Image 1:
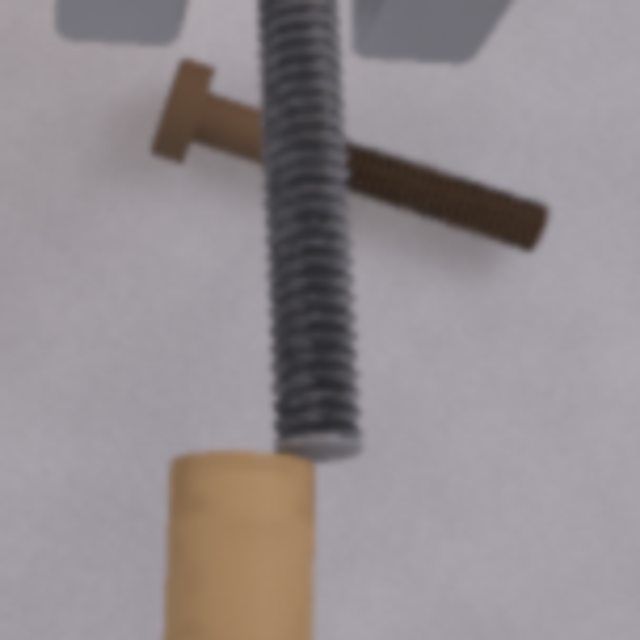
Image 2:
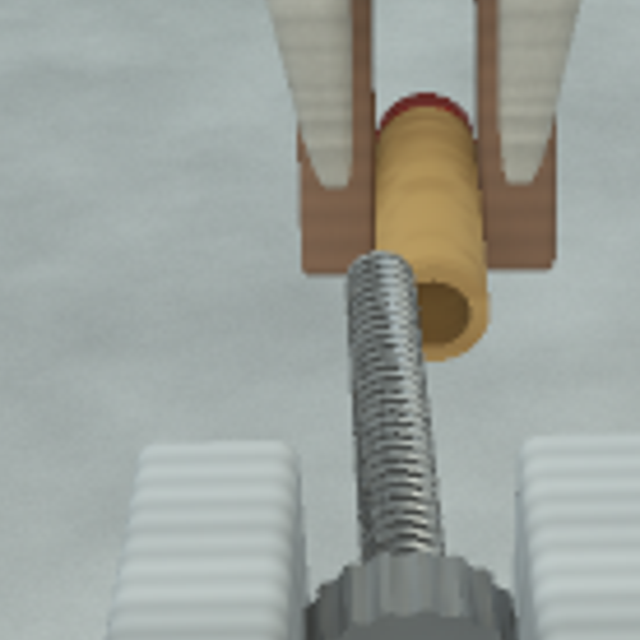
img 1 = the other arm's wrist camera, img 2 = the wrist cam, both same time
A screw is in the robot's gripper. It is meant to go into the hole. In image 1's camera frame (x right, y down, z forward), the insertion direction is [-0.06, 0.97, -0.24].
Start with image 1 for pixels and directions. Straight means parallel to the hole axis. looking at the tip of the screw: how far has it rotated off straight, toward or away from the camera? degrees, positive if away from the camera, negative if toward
-2°
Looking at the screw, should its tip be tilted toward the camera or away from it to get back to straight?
away
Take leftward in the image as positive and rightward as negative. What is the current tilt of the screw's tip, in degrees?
-3°
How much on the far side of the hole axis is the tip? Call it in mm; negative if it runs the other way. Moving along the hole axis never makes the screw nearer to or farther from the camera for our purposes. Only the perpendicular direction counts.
-3
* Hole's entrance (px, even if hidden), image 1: (242, 465)
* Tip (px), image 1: (318, 453)
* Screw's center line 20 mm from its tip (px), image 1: (305, 175)
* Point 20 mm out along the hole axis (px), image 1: (249, 191)
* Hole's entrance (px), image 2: (432, 314)
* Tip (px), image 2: (379, 278)
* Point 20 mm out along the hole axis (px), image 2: (438, 460)
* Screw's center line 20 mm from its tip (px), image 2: (392, 432)
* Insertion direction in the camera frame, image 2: [-0.01, -0.66, 0.75]
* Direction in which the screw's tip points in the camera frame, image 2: [-0.06, -0.70, 0.71]
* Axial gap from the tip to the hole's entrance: 0 mm
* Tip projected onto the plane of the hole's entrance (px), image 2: (379, 276)
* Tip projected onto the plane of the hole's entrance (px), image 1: (318, 458)
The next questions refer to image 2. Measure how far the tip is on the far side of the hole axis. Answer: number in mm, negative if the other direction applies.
-4
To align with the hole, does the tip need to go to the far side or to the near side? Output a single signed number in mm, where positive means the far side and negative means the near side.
4
